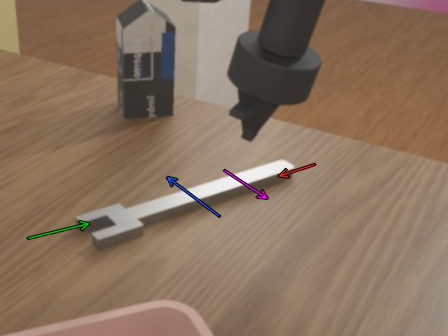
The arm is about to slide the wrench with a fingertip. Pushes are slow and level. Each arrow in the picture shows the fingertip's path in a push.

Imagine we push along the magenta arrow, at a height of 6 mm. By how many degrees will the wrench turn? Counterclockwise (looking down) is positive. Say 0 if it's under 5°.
-24
